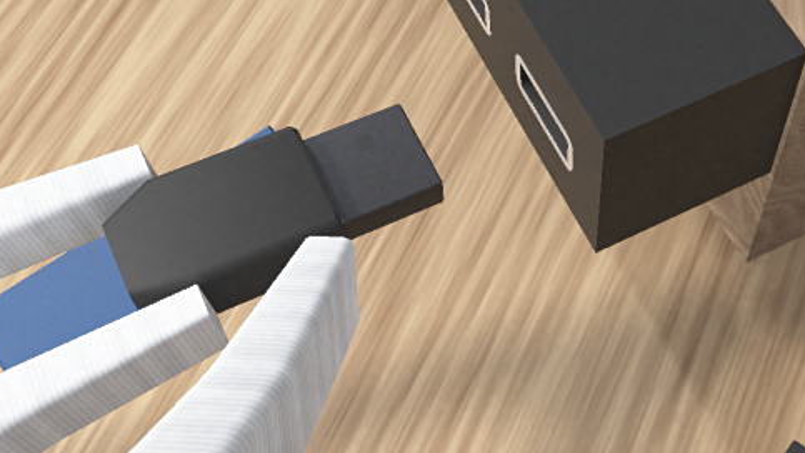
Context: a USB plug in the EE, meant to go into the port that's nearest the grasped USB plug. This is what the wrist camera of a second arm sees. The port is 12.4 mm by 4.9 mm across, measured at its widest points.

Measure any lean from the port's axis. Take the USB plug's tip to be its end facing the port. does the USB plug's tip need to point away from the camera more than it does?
no
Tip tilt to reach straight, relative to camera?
2° toward the camera.
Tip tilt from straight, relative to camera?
2° away from the camera.
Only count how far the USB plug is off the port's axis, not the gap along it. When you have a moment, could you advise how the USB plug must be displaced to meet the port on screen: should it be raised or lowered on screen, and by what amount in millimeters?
Lowered, 1.3 mm
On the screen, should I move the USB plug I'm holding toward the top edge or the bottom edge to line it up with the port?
bottom
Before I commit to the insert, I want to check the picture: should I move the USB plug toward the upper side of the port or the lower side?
Move it toward the lower side in the picture.
